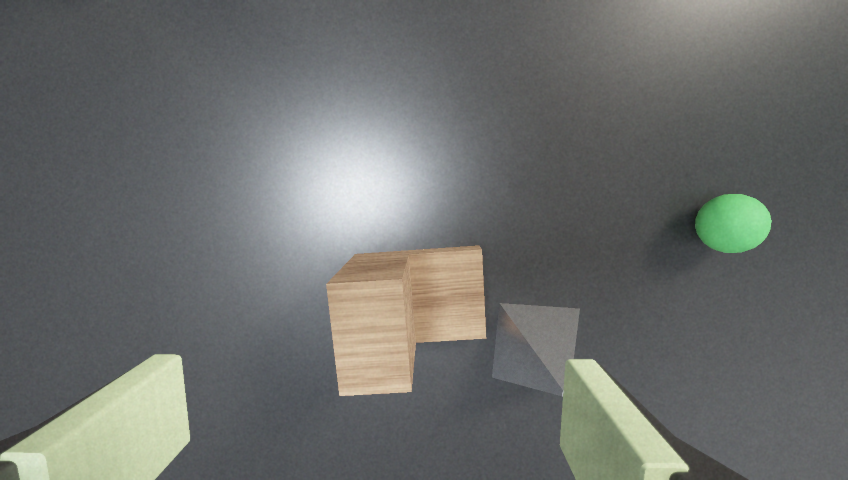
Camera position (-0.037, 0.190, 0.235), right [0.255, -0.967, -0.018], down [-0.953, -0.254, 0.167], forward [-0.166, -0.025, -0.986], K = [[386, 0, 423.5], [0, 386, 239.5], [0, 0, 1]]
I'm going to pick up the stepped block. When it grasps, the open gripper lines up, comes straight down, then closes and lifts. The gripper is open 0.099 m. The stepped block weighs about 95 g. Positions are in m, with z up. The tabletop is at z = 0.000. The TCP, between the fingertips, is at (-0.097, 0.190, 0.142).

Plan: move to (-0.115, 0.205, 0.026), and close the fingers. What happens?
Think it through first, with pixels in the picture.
Open fingertips: (283, 302) and (457, 303)
Their height above the table: 0.026 m
Way in: clear.
The fingers overlap it by 0.041 m from their tips.
Width at the pads: 0.035 m
Once gripped, the pads press on it head-on.
Weight: about 95 g
Center of mass: (394, 309), 0.009 m horizontally from the middle of where it's gripped
The pads can hold that.
Answer: It's held firmly, and lifts cleanly.

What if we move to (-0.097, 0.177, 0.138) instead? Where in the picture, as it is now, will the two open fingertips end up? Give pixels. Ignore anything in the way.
(241, 401) and (601, 406)

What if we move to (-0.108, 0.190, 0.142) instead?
(181, 432) and (549, 438)
